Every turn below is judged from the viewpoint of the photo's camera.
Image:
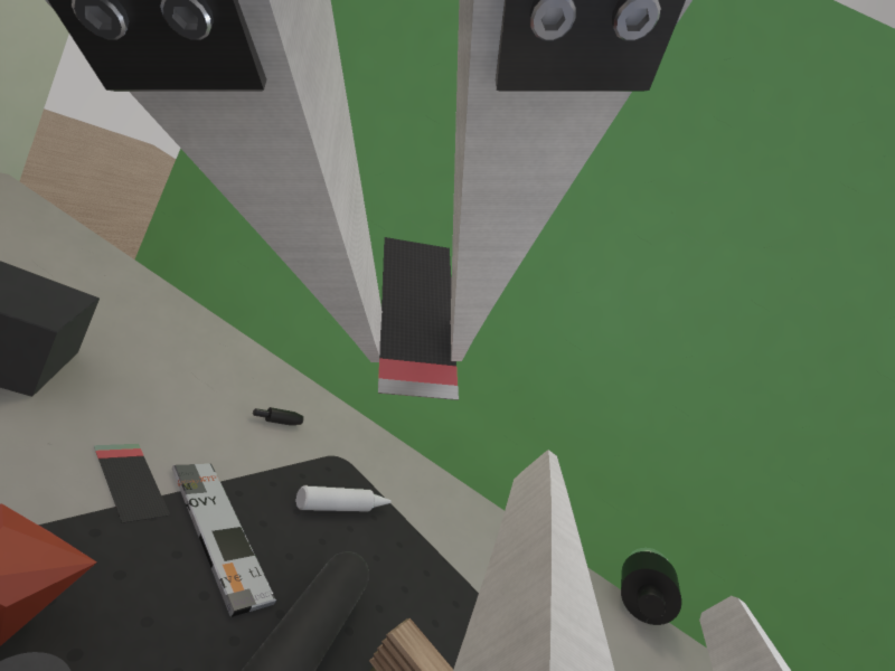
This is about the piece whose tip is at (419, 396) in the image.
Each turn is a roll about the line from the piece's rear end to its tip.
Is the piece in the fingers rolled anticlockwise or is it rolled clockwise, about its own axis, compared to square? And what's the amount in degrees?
15° clockwise
